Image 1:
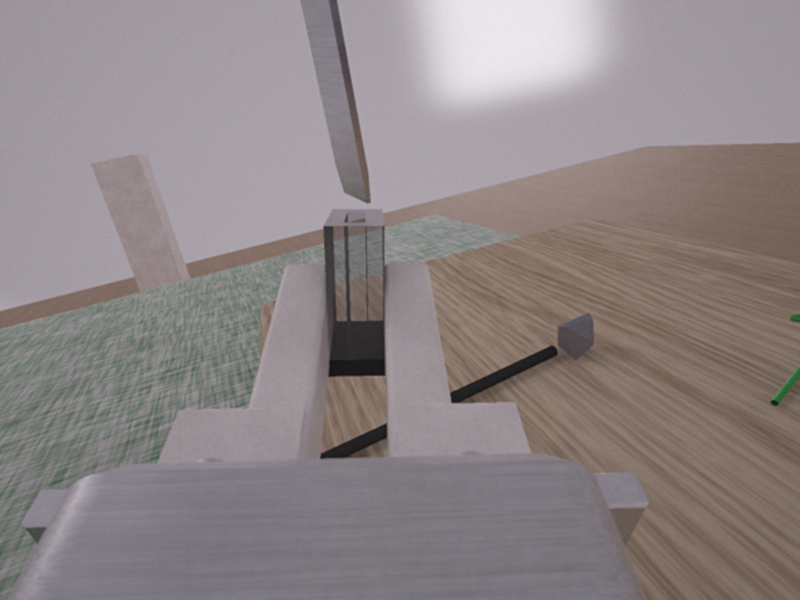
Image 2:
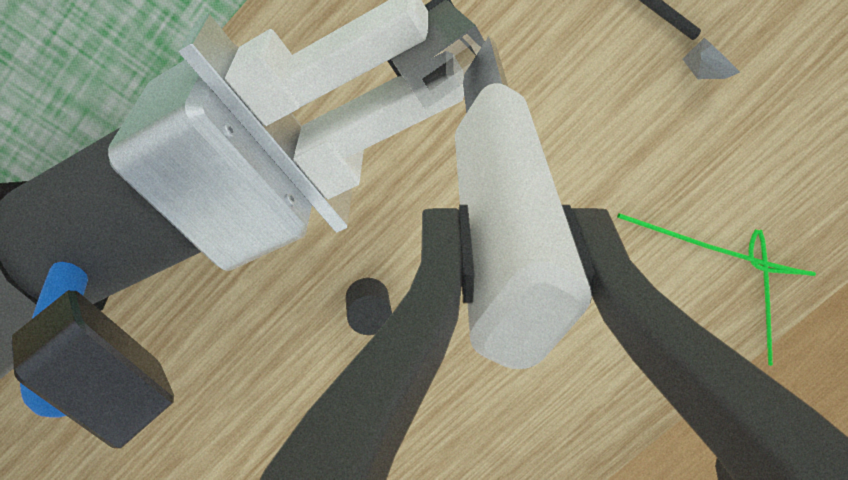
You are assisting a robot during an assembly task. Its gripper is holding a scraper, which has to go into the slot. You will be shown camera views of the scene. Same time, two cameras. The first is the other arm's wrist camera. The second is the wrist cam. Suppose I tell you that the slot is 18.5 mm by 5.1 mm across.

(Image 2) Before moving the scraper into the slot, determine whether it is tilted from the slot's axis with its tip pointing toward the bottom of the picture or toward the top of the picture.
Down

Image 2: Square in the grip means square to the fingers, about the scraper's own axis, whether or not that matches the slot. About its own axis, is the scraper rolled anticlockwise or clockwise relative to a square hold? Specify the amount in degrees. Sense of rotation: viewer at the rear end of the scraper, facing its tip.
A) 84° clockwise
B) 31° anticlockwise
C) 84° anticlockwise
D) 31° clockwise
D

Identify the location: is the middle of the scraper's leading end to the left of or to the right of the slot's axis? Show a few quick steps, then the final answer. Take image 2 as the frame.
Tip at (477, 56), slot at (449, 68)
Gap along the axis ≈ 3.7 mm
Pushed straight in, it lands at (473, 52)
Its miss has a component of 23.7 px to the right
Scale that way ≈ 3.03 px/mm
Offset = 23.7 / 3.03 = 7.8 mm
Final answer: Right

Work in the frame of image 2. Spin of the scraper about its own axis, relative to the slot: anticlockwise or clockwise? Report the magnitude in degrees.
Anticlockwise, 28°

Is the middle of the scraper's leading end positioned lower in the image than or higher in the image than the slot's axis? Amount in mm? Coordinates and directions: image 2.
Higher, 4.5 mm

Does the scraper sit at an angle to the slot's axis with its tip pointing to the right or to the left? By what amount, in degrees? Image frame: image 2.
Right, 15°
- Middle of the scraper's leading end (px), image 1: (357, 197)
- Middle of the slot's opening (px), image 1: (355, 216)
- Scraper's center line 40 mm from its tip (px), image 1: (324, 32)
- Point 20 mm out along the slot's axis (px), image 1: (353, 134)
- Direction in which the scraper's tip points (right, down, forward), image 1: [0.15, 0.85, 0.51]
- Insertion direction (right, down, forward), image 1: [0.00, 0.95, 0.31]
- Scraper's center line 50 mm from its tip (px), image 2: (488, 112)
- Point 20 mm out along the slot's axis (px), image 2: (469, 90)
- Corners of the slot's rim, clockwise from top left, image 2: (421, 78), (470, 45), (478, 58), (429, 91)
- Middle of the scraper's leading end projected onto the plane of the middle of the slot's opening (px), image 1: (357, 211)

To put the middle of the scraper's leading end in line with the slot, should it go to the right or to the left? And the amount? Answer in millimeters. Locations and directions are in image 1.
Left, 0.4 mm

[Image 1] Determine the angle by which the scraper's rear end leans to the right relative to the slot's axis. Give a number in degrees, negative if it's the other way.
-10

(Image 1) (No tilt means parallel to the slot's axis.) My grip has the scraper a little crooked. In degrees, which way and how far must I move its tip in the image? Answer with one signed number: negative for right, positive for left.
10°
